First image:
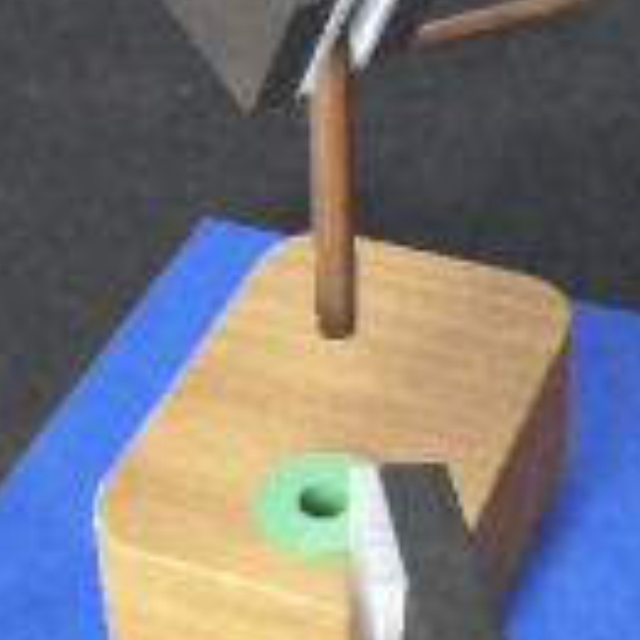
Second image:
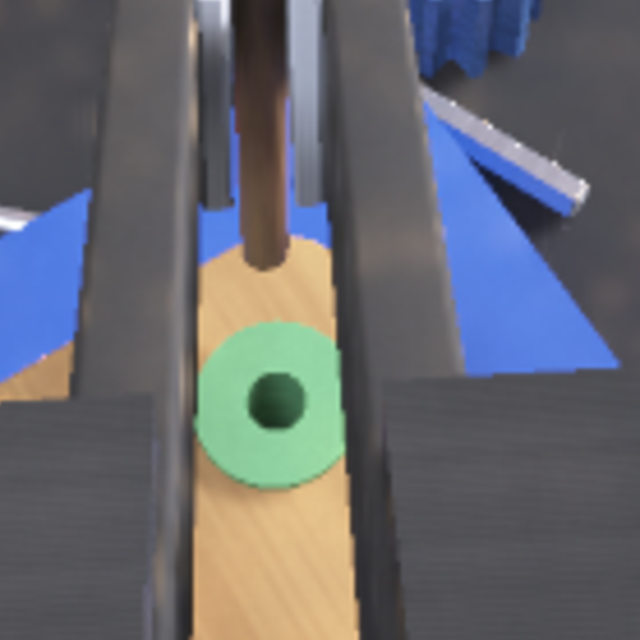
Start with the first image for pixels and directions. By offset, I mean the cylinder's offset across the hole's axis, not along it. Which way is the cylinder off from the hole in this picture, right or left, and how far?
Right, 2 mm
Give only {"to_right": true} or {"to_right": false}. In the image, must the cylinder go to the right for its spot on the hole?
{"to_right": false}
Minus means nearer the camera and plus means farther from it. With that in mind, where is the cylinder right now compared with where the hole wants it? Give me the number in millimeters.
-2 mm
